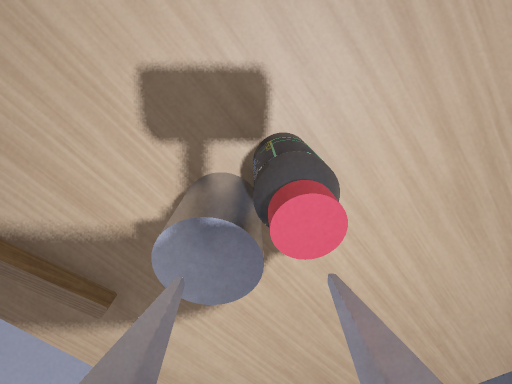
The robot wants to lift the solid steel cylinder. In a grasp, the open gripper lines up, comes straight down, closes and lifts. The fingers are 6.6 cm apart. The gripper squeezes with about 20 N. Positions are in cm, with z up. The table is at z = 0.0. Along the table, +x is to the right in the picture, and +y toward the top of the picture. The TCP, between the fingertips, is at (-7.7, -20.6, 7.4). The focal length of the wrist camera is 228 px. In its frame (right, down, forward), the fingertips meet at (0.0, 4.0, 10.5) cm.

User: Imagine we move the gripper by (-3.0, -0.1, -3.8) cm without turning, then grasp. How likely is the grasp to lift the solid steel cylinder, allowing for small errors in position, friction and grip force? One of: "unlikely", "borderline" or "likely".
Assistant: borderline

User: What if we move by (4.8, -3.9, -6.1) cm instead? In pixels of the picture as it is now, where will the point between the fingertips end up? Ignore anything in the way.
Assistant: (317, 256)

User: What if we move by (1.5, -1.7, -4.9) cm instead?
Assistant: (276, 243)
